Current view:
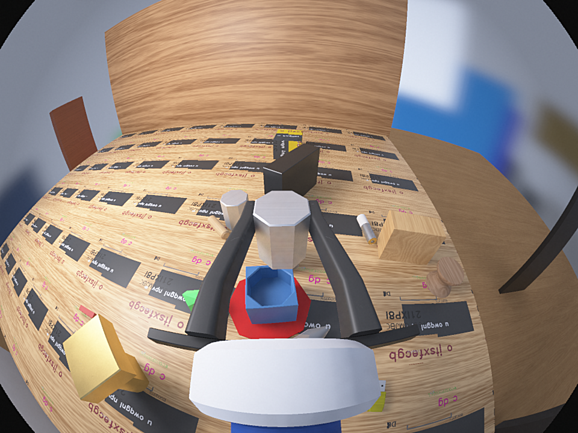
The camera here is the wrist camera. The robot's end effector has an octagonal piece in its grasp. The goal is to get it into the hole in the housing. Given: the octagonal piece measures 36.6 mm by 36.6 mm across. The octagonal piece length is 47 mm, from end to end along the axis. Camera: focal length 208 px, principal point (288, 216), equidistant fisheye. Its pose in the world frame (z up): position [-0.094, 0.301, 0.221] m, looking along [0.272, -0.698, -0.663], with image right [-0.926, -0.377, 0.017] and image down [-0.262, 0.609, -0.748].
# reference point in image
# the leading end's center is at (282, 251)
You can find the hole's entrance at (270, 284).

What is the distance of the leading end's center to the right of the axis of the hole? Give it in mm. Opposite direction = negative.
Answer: +12.1
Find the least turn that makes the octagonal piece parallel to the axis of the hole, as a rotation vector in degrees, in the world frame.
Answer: [0, 0, 0]
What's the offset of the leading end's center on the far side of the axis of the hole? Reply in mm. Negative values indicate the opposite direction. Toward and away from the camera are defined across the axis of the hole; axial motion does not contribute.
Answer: +11.6
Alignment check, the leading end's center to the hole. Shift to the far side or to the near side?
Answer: near side
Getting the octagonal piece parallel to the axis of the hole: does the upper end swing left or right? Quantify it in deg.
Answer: 0°
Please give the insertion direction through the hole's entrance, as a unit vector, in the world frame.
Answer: [0.00, 0.00, -1.00]
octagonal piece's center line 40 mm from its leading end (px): (281, 214)
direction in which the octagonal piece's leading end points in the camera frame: [-0.02, 0.75, 0.66]
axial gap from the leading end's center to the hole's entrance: 34.0 mm
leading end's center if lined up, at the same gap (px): (267, 263)
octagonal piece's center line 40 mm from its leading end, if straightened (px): (281, 214)
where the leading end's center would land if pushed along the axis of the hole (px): (282, 273)
